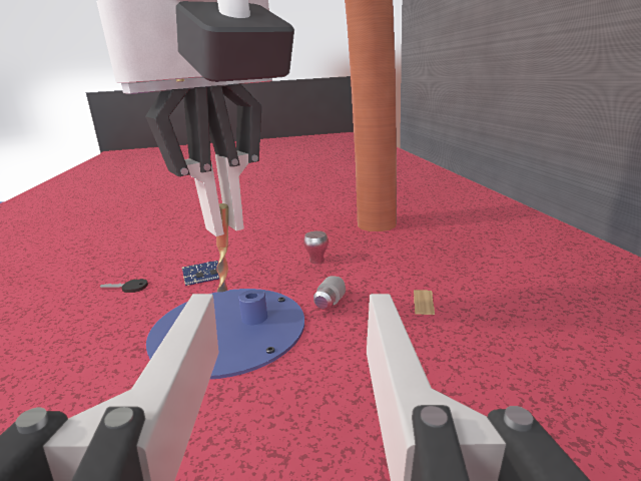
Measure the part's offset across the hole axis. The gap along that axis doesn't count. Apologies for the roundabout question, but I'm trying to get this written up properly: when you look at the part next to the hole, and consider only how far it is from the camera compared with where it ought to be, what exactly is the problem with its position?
It's too far from the camera

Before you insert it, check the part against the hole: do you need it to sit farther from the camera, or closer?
Closer

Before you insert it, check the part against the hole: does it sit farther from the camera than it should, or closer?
Farther

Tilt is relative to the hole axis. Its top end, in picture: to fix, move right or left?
left

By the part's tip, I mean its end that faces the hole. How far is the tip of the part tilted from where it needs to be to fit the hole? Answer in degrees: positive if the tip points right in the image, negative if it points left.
-8°

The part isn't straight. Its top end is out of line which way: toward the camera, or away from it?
toward

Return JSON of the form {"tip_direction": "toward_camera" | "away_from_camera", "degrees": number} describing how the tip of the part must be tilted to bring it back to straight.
{"tip_direction": "toward_camera", "degrees": 7}

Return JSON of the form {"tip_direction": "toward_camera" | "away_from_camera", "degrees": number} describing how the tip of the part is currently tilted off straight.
{"tip_direction": "away_from_camera", "degrees": 7}

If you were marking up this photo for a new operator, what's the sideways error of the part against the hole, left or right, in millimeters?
Left, 22 mm

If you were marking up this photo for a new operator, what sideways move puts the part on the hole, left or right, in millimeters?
Right, 22 mm
